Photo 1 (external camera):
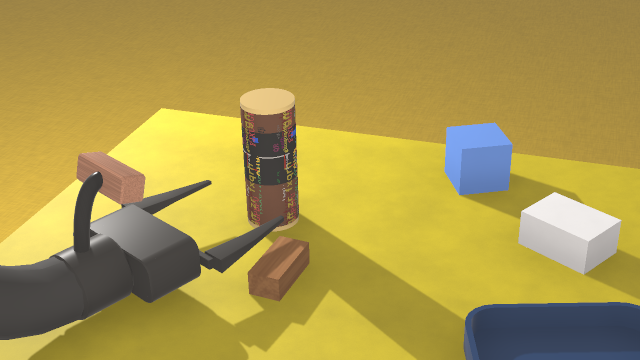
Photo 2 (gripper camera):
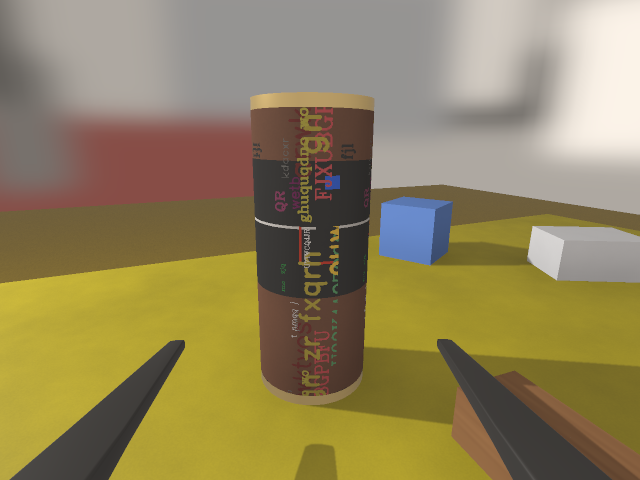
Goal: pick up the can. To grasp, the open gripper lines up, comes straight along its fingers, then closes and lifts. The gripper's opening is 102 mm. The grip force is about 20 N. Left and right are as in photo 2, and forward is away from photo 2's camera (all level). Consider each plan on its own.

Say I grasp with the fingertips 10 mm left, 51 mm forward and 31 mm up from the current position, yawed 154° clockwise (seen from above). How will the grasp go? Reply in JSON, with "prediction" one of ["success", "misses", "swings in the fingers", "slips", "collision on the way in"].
{"prediction": "slips"}

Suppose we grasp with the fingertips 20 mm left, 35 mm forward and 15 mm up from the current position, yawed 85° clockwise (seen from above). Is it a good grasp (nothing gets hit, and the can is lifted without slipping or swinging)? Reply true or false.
false

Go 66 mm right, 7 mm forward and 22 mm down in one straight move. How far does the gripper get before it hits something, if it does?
About 25 mm

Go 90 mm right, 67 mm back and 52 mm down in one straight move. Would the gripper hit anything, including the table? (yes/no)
yes

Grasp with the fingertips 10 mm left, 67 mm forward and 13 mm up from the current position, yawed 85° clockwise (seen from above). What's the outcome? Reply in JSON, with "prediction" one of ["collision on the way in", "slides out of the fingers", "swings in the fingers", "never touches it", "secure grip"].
{"prediction": "collision on the way in"}

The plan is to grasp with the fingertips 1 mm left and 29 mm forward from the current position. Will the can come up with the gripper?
Yes

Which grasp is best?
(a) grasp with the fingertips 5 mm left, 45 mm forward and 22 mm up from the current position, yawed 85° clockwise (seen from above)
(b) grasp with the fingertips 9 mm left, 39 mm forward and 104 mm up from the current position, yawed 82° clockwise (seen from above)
(a)

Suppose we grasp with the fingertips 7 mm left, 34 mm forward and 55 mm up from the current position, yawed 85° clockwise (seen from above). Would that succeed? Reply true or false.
true

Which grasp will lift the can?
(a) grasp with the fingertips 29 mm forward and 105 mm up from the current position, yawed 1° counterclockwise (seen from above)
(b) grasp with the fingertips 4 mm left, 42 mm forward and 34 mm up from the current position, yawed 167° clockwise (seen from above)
(b)

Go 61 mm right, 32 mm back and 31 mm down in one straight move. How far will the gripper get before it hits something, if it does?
About 19 mm
